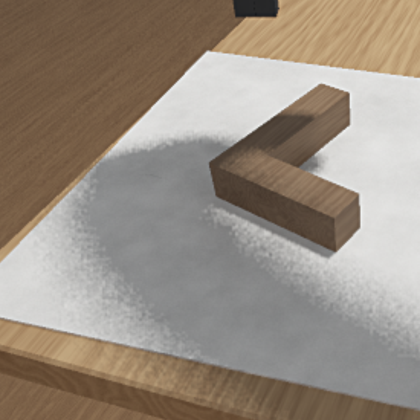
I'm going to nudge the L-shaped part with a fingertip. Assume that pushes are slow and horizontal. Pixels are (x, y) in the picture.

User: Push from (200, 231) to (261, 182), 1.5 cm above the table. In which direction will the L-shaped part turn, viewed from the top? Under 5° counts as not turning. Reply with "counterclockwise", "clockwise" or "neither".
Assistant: neither
